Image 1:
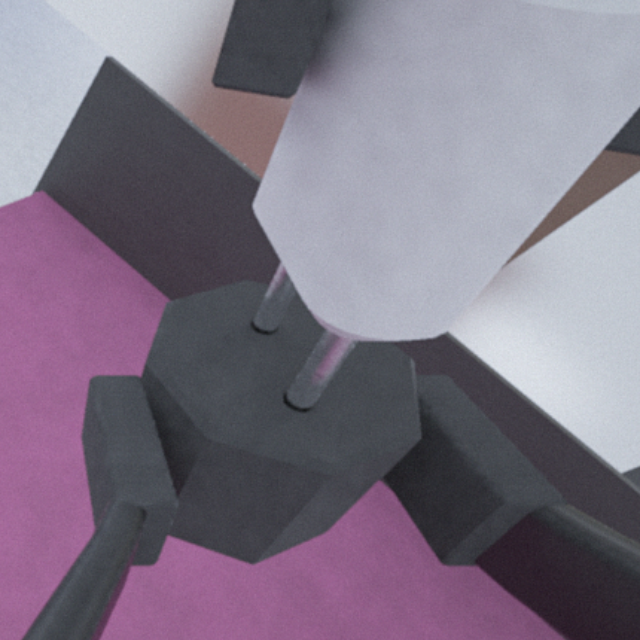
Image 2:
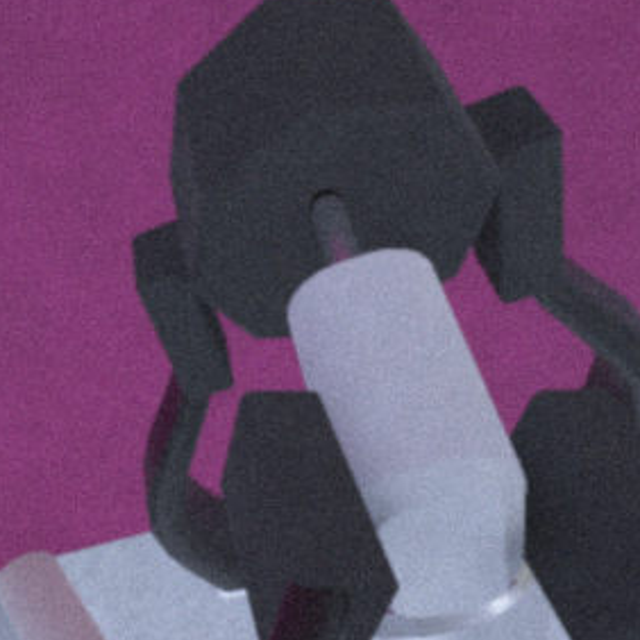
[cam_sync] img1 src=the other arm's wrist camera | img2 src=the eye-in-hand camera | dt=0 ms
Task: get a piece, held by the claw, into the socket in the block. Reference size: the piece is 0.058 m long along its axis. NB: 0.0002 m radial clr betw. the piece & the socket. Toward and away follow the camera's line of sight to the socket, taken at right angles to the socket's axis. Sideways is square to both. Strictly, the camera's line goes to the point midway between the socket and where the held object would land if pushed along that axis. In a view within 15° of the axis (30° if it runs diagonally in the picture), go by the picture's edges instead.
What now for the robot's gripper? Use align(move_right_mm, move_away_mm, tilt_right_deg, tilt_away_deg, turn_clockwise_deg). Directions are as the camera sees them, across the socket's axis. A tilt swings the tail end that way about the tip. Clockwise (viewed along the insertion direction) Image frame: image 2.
align(0.0, -0.1, 0, 0, 0)
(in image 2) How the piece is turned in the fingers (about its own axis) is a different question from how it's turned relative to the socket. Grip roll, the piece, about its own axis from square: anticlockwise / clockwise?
anticlockwise
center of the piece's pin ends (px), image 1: (280, 360)
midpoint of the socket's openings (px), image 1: (280, 360)
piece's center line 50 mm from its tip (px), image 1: (475, 17)
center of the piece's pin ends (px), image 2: (335, 249)
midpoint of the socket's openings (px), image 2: (334, 247)
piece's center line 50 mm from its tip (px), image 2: (426, 510)
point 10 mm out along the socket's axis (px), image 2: (349, 290)
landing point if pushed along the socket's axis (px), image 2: (335, 248)
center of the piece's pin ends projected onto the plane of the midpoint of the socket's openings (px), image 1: (280, 360)
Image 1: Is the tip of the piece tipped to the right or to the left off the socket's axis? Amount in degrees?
left, 0.1°
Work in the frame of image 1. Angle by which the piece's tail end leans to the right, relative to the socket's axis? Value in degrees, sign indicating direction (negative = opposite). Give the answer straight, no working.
0.1
